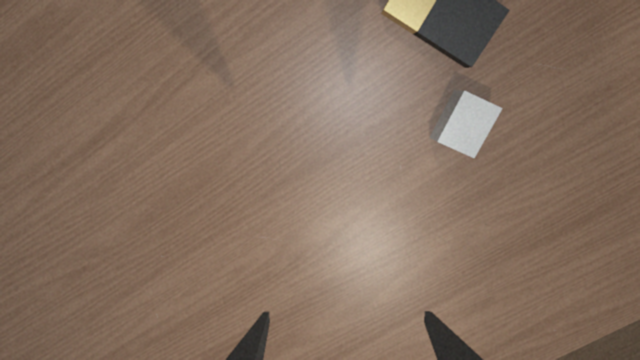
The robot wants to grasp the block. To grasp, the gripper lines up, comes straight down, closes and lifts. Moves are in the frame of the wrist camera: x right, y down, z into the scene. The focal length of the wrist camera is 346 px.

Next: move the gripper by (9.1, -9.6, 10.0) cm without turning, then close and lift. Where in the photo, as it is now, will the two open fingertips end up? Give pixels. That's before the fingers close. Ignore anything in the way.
(420, 123) and (511, 123)

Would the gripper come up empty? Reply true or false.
false

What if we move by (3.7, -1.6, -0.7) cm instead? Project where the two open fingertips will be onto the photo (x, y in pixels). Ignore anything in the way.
(359, 284) and (523, 283)

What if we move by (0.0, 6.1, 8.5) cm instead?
(288, 357) and (385, 357)

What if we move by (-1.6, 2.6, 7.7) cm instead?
(262, 309) and (362, 309)
